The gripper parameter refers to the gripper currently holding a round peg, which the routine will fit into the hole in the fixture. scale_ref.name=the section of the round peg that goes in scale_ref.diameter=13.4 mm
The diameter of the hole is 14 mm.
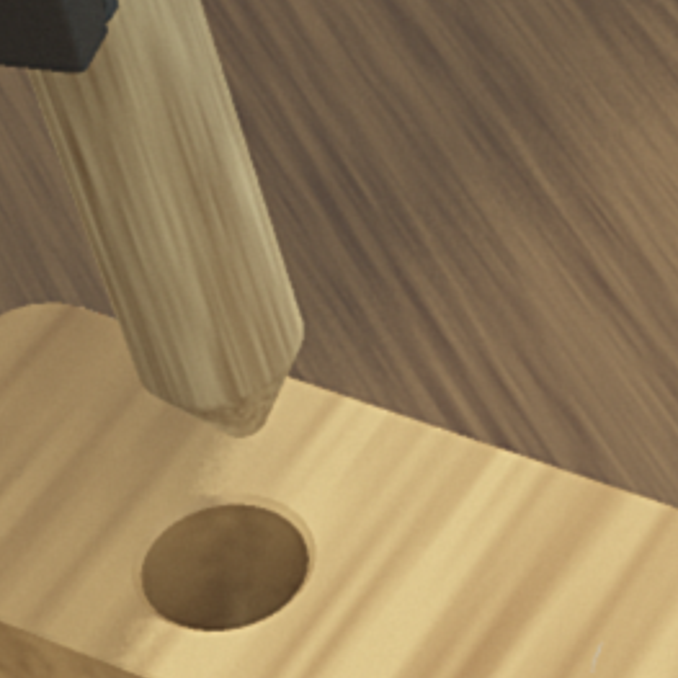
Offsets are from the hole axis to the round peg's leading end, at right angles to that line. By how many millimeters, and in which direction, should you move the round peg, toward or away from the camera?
2 mm away from the camera
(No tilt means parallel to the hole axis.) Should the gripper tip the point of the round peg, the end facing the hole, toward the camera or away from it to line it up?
Away from it
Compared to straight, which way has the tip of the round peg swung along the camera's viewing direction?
Toward the camera
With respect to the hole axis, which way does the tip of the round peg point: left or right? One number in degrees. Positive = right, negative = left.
6
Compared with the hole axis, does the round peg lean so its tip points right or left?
Right
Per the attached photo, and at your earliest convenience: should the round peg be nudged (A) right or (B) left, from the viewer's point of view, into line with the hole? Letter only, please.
B
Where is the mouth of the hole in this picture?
[223, 561]
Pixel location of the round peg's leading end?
[245, 422]
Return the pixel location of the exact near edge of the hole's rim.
[235, 623]
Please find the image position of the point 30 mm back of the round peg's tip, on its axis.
[144, 125]
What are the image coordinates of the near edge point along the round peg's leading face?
[247, 436]
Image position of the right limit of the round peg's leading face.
[266, 416]
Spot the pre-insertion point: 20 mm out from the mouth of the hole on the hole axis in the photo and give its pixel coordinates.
[187, 389]
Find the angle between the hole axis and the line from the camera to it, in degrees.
43°
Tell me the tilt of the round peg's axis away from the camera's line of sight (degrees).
50°
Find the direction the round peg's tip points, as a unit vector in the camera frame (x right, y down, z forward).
[0.22, 0.78, 0.59]
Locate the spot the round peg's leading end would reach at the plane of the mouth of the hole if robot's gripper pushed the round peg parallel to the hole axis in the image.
[273, 564]
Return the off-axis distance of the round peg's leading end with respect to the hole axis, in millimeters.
4 mm
